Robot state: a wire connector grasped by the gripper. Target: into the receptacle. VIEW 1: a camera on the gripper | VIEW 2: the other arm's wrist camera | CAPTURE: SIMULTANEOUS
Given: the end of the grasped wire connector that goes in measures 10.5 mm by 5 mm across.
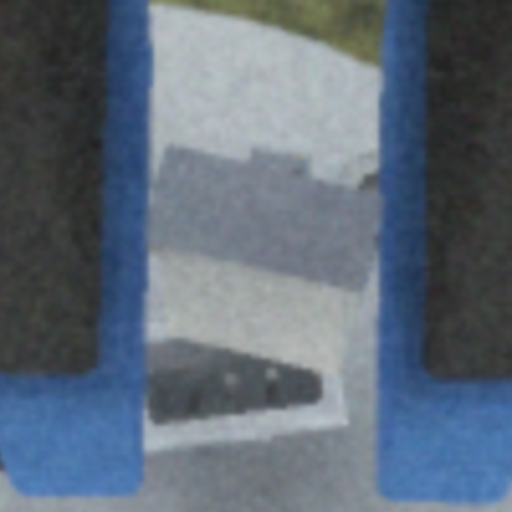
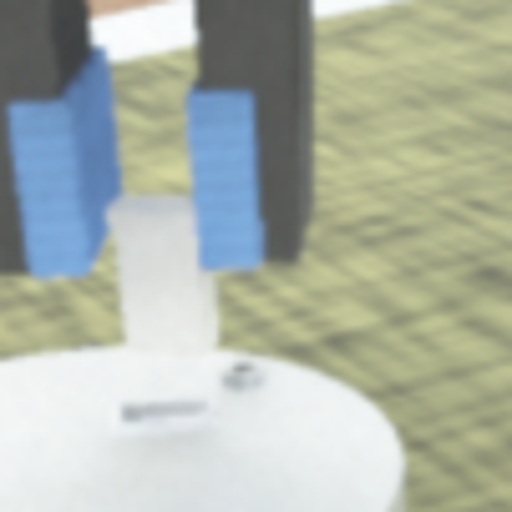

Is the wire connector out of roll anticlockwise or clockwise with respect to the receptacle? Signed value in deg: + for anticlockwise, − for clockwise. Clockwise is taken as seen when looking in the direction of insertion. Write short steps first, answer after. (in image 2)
Across its bottom, its midline runs from (134, 346) to (213, 351)
Matched to the receptacle, that would run from (130, 352) to (215, 344)
So it's rolled about 22° clockwise
Answer: -22
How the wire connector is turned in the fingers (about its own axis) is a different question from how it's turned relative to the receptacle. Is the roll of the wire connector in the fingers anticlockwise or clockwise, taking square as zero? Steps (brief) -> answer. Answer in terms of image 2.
Across its bottom, its midline runs from (134, 346) to (213, 351)
Square in the fingers, that would run from (131, 350) to (215, 347)
So it's rolled about 13° clockwise
Answer: clockwise
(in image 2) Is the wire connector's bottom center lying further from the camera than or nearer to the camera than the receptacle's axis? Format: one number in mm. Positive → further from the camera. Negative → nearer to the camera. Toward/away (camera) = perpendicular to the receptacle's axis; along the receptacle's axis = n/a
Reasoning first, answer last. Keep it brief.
Image 2: bottom at (173, 348), receptacle at (162, 409)
Image 1: bottom at (262, 316), receptacle at (231, 372)
Let g be the gap along the axis, d the offset away from image 2's camera, and s the offset to the right in image 2
s ≈ 2.0 mm
In image 2 it looks 7.2 mm out along the axis: 0.92 g + 0.4 d = 7.2
In image 1 it looks 3.3 mm out along the axis: 0.27 g + 0.95 d + 0.13 s = 3.3
Solving: g = 7.3 mm, d = 1.1 mm
Answer: 1.1
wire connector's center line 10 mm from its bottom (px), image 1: (263, 263)
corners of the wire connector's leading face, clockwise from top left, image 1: (186, 255), (359, 297), (338, 377), (165, 335)
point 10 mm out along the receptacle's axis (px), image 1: (230, 325)
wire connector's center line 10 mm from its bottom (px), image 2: (165, 269)
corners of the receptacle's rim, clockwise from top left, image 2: (119, 405), (205, 397), (206, 414), (119, 422)
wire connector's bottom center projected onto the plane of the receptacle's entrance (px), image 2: (178, 404)
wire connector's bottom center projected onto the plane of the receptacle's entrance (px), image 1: (261, 351)
